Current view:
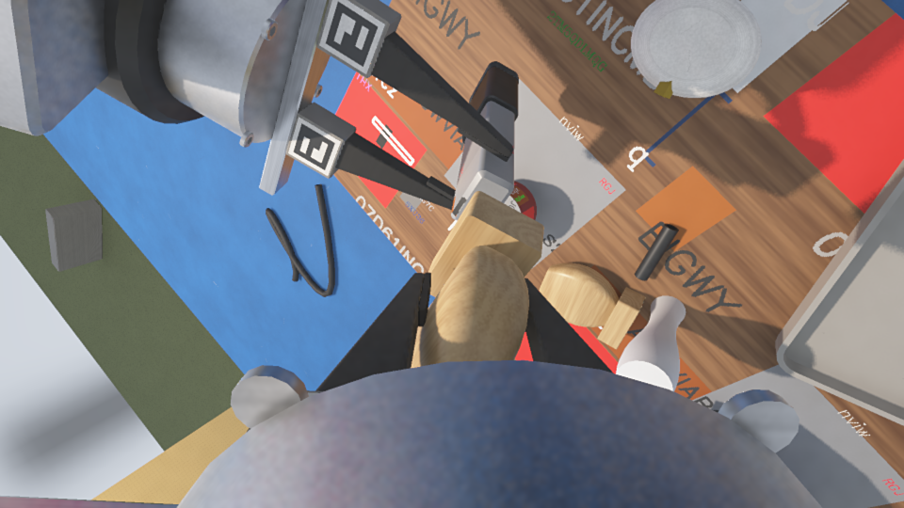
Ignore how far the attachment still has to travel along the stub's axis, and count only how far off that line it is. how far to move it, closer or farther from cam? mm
farther, 3.4 mm

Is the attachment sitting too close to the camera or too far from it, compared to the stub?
Too close

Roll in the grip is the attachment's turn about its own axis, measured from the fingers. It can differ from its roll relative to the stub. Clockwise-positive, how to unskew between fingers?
-23°

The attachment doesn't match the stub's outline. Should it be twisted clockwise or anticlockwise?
clockwise

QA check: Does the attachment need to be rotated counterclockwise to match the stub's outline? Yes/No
No

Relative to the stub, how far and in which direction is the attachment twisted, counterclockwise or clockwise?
It's twisted 2° counterclockwise.

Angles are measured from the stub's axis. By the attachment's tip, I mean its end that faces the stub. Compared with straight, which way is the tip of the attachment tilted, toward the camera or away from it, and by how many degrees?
Away from the camera, 3°

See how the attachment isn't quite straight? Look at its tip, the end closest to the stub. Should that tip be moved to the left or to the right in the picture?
Left

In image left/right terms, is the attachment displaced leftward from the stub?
No

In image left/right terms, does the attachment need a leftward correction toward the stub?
Yes
